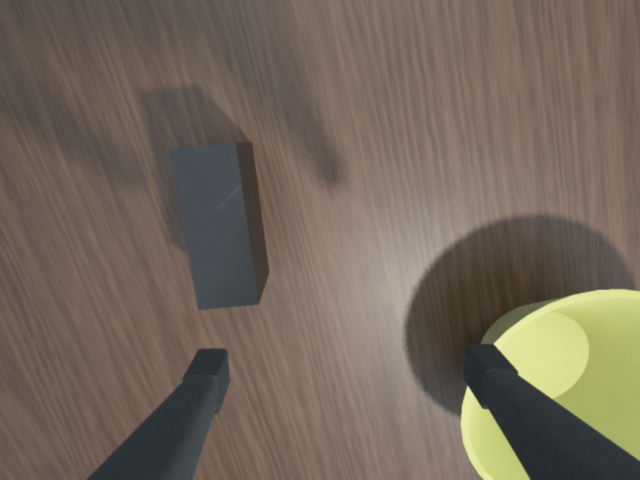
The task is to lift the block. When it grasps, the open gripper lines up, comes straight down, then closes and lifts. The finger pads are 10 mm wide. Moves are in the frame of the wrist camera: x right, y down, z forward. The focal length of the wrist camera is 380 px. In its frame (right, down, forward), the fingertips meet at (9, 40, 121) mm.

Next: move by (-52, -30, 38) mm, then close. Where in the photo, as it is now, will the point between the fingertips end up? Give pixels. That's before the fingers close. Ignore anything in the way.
(215, 262)

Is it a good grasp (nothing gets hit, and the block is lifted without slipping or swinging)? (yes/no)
no

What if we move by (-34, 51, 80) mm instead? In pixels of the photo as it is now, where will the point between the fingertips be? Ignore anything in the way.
(272, 411)

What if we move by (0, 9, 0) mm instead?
(347, 393)

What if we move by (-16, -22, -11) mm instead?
(294, 301)

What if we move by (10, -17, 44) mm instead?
(363, 291)

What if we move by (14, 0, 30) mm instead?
(375, 339)

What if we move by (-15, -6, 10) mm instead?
(302, 336)
